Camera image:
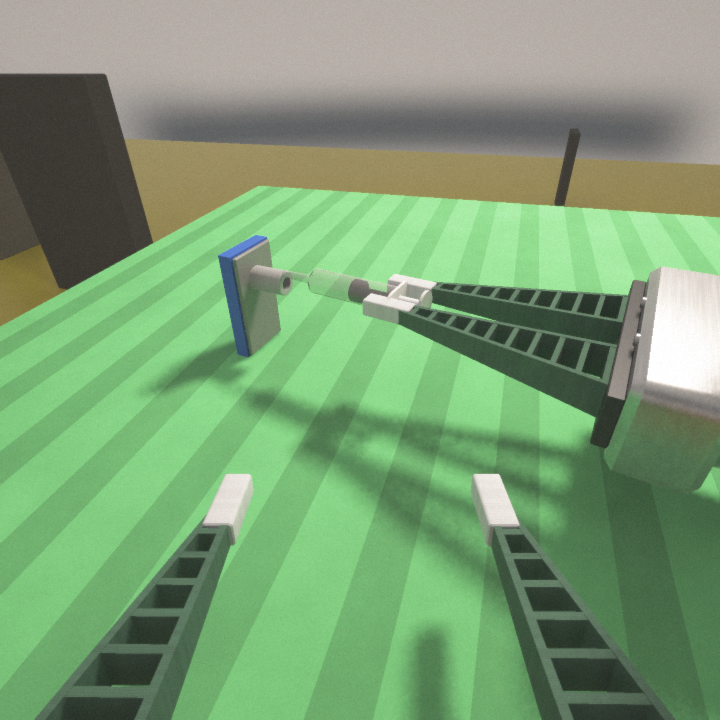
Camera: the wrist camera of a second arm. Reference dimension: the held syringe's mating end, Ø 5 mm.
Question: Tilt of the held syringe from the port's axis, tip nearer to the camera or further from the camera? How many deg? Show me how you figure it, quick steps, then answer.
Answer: Tip at (284, 273)
50 mm back along its center line: (356, 290)
If it were straight, that would be at (360, 288)
The difference has a component of 2.8 px nearer to the camera
At about 0.71 px/mm, that's 2.8 / 0.71 = 3.9 mm
Its back end leans asin(3.9 / 50) = 4° that way, so its tip points further from the camera
Final answer: Further, 4°

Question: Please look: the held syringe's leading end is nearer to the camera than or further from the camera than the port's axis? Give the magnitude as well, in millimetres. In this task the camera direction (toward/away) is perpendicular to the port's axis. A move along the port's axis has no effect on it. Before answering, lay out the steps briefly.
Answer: Tip at (284, 273), port at (286, 283)
Gap along the axis ≈ 0.6 mm
Pushed straight in, it lands at (283, 273)
Its miss has a component of 5.2 px nearer to the camera
Scale that way ≈ 0.9 px/mm
Offset = 5.2 / 0.9 = 5.8 mm
Final answer: Nearer, 5.8 mm

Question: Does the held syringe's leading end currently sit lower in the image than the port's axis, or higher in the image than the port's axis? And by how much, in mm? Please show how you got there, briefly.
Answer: Tip at (284, 273), port at (286, 283)
Gap along the axis ≈ 0.6 mm
Pushed straight in, it lands at (283, 273)
Its miss has a component of 9.4 px toward the top of the picture
Scale that way ≈ 1.68 px/mm
Offset = 9.4 / 1.68 = 5.6 mm
Final answer: Higher, 5.6 mm
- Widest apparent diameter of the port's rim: 14 px
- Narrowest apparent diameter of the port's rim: 7 px
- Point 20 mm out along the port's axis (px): (315, 289)
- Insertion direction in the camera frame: [-0.91, -0.23, 0.36]
